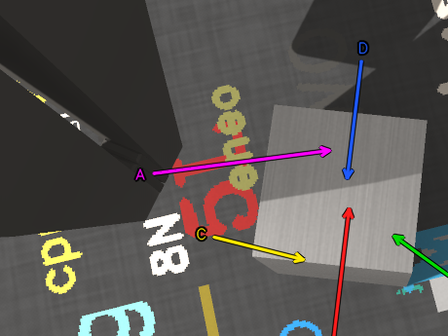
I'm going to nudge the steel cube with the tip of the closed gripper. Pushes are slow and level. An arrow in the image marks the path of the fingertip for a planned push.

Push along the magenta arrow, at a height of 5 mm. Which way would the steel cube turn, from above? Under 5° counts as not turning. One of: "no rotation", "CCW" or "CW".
CW
